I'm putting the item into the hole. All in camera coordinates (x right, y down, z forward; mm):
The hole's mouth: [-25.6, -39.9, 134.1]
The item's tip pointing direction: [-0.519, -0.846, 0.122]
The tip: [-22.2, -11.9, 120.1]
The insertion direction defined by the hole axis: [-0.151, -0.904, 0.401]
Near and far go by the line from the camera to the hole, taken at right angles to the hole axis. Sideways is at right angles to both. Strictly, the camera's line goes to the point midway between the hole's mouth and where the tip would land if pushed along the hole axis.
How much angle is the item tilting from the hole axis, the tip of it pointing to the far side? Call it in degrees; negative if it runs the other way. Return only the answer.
-11.7
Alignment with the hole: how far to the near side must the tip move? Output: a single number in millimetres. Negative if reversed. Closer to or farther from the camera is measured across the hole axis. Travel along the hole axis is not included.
-1.2
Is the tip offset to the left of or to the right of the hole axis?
left
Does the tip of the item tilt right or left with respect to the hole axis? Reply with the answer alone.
left
